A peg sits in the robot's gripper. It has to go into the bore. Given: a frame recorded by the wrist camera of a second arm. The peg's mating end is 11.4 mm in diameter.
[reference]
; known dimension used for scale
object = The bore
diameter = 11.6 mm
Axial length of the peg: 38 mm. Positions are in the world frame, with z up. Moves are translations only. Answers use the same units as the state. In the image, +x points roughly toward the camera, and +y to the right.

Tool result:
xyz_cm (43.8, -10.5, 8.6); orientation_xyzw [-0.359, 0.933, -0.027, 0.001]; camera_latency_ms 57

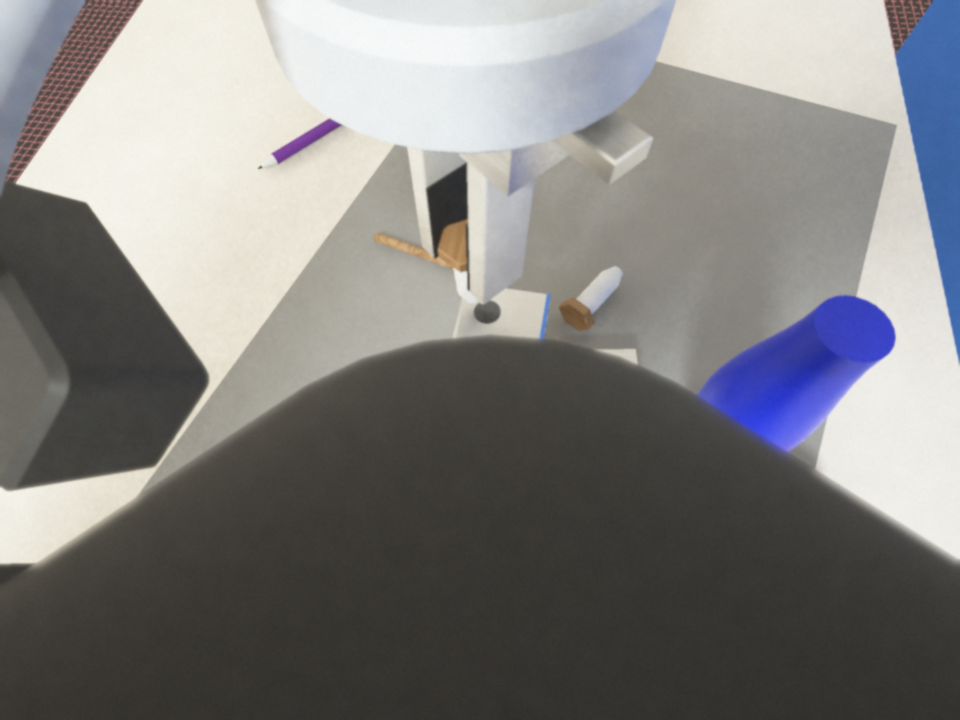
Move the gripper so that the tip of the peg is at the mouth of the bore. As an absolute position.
(44.1, -9.9, 7.9)
